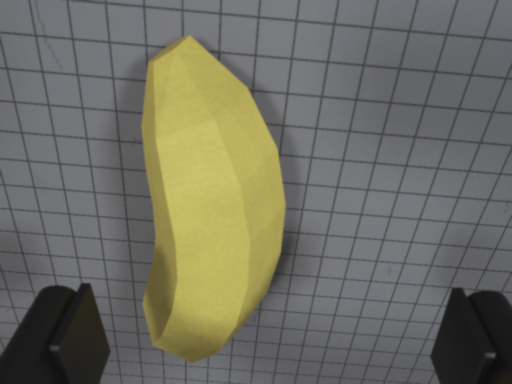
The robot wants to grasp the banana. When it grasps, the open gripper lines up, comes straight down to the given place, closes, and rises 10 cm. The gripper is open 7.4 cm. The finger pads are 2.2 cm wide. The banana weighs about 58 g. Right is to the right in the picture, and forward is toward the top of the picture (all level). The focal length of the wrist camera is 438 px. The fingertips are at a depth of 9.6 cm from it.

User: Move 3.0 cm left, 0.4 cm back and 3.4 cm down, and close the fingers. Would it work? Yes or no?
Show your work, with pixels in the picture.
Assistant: Open fingertips: [40, 232] and [292, 234]
Their height above the table: 1.0 cm
Way in: clear.
The fingers overlap it by 2.1 cm from their tips.
Width at the pads: 3.5 cm
Once gripped, the pads press on it head-on.
Weight: about 58 g
Center of mass: [206, 240], 0.2 cm horizontally from the middle of where it's gripped
The pads can hold that.
Answer: Yes
